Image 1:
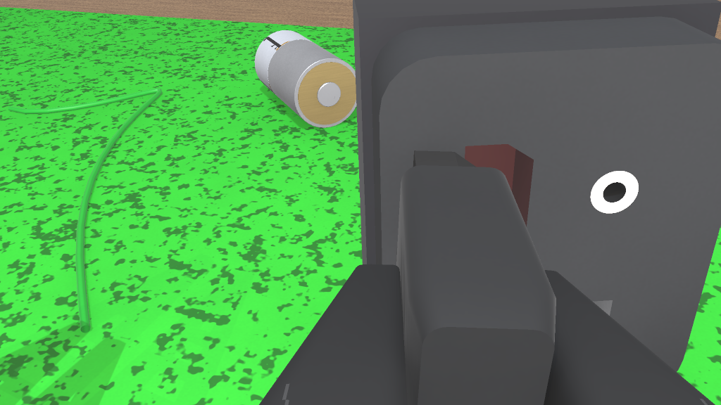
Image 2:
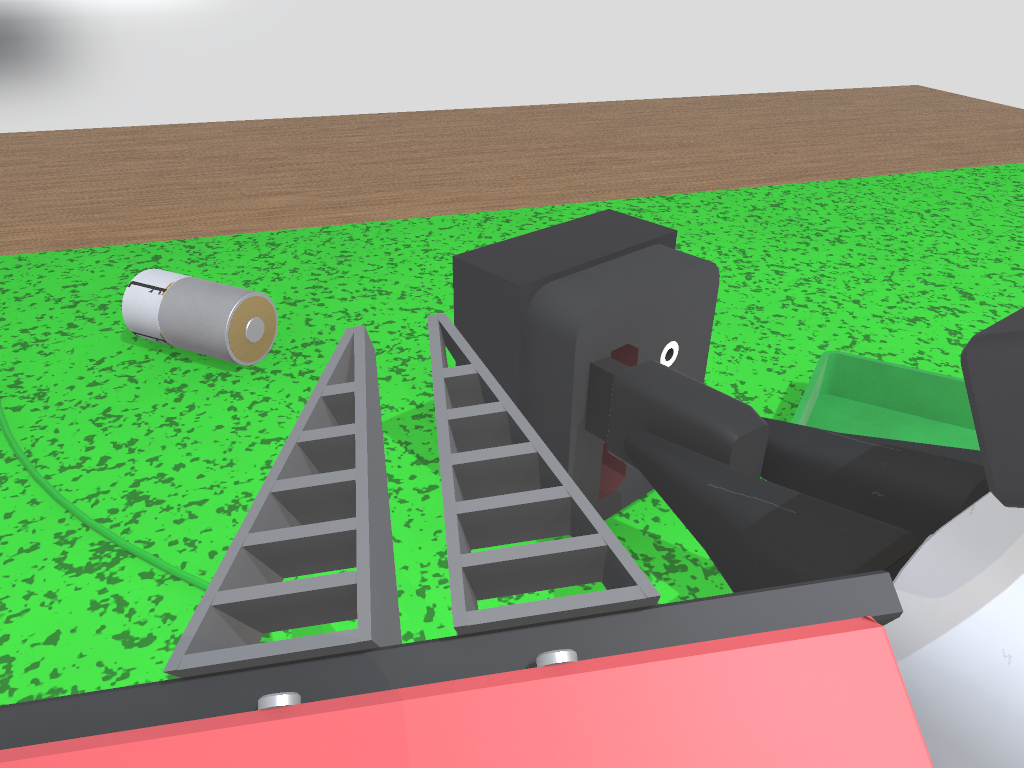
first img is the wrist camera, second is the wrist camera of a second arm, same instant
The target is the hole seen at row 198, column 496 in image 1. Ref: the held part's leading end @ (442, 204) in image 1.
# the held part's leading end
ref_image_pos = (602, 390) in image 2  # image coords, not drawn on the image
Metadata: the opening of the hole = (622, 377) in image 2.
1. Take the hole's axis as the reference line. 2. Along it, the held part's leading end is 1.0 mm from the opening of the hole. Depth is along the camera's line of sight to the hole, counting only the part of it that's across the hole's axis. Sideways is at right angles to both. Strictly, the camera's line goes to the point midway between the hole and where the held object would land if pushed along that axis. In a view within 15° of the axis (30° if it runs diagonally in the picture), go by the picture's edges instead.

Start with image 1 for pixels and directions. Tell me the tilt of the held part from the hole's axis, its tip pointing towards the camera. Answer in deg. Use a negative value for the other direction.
-3.8
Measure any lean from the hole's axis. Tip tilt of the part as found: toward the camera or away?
As found, the tip is tilted 3.8° away from the camera.
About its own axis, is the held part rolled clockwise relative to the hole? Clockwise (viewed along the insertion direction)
Yes
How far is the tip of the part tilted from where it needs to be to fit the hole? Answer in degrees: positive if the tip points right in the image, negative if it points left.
+3.5°
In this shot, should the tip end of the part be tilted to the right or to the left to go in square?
It should be tilted to the left.
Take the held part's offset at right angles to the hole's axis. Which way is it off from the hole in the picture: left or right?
Left
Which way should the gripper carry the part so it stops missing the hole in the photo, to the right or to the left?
It should carry it to the right.
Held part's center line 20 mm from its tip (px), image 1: (454, 263)
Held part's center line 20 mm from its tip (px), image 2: (654, 419)
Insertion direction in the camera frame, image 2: [-0.67, -0.38, 0.63]
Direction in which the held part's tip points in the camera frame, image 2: [-0.61, -0.37, 0.70]
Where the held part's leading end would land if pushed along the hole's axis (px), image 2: (599, 389)
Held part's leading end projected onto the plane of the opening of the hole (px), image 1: (442, 202)
